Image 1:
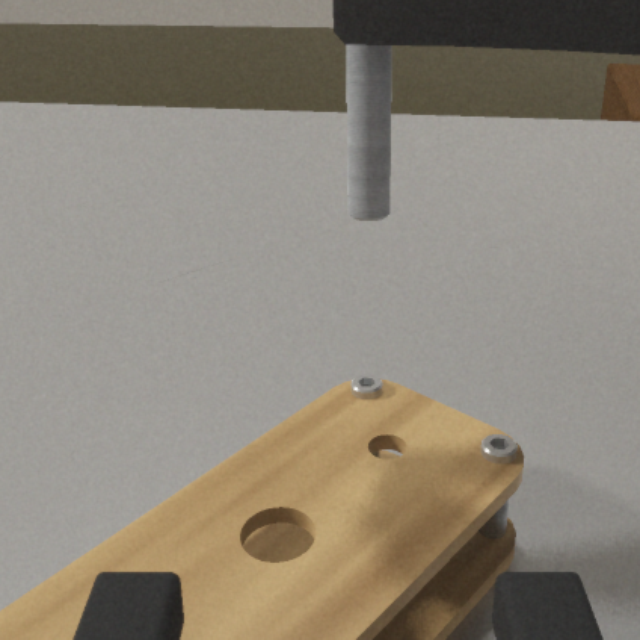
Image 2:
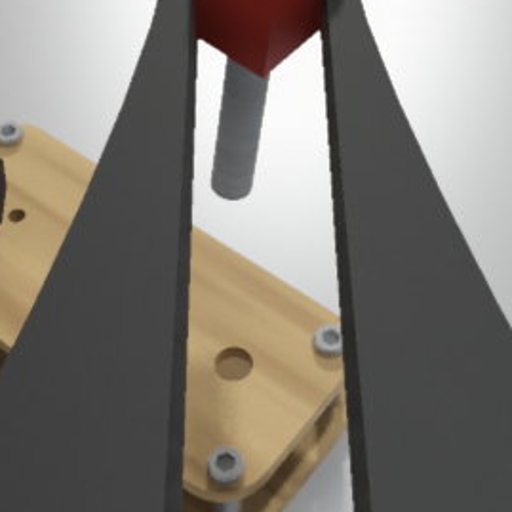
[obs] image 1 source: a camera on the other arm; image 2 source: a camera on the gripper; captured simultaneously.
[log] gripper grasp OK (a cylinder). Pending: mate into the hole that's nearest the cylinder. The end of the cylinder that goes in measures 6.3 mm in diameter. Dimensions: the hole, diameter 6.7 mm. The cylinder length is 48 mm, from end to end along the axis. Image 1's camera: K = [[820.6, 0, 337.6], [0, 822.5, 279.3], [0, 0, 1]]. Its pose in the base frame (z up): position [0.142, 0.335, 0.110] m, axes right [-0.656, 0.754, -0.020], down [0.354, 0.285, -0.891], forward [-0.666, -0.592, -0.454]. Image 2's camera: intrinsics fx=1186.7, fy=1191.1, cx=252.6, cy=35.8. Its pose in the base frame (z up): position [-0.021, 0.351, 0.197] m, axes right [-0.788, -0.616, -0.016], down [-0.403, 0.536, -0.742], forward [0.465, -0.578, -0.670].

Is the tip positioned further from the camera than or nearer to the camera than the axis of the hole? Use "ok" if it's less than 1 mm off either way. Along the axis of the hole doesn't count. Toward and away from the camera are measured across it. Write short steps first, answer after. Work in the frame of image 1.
Image 1: tip at (368, 216), hole at (387, 446)
Image 2: tip at (231, 186), hole at (233, 363)
Let g be the gap along the axis, d the offset away from image 1's camera, and s the offset to the right in image 1
s ≈ -3.1 mm
In image 1 it looks 33.5 mm out along the axis: 0.78 g + 0.62 d + 0.01 s = 33.5
In image 2 it looks 0.9 mm across the axis (right is positive): 1.0 d - 0.05 s = 0.9
Solving: g = 42.4 mm, d = 0.7 mm
Final answer: ok
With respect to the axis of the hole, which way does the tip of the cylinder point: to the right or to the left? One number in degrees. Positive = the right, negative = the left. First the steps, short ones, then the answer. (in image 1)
Tip at (368, 216)
20 mm back along its center line: (369, 78)
If it were straight, that would be at (368, 81)
The difference has a component of 0.3 px to the right
At about 7.18 px/mm, that's 0.3 / 7.18 = 0.0 mm
Its top leans asin(0.0 / 20) = 0° that way
Final answer: 0
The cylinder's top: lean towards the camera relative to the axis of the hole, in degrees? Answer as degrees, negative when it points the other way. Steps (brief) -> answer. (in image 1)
Tip at (368, 216)
20 mm back along its center line: (369, 78)
If it were straight, that would be at (368, 81)
The difference has a component of 4.2 px further from the camera
At about 1.72 px/mm, that's 4.2 / 1.72 = 2.4 mm
Its top leans asin(2.4 / 20) = 7° that way, so its tip points nearer to the camera
Final answer: -7
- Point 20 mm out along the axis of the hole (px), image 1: (388, 346)
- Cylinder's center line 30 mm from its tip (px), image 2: (252, 37)
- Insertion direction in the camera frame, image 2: [0.02, 0.74, 0.67]
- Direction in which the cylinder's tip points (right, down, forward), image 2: [-0.11, 0.74, 0.67]
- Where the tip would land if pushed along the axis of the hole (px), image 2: (238, 348)
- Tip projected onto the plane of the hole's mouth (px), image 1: (369, 443)
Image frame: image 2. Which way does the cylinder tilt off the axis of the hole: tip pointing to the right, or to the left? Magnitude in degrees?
Left, 7°
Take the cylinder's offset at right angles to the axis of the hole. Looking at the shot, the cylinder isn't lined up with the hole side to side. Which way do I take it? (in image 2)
Left
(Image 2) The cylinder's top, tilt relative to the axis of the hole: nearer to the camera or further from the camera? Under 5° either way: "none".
none
